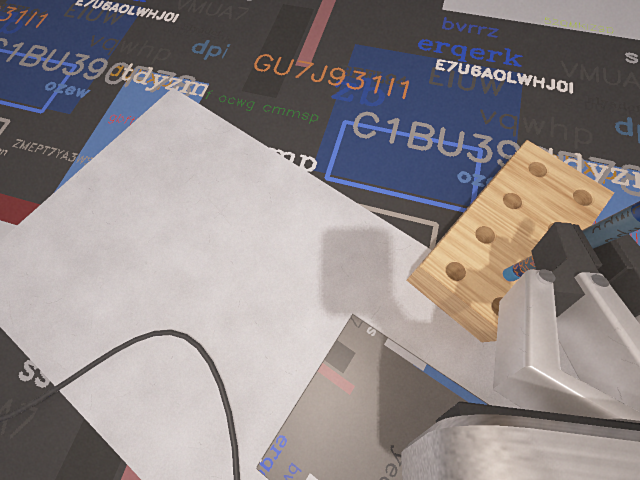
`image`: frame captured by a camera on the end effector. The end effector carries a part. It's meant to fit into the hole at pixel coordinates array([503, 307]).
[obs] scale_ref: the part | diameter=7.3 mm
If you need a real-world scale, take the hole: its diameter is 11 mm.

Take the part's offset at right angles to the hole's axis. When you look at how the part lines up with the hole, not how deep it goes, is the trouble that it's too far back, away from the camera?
Yes

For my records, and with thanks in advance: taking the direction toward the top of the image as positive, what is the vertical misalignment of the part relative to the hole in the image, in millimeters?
+13.8 mm

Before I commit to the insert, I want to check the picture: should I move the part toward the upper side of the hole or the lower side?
Move it toward the lower side in the picture.

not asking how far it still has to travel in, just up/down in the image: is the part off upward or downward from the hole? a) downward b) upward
b
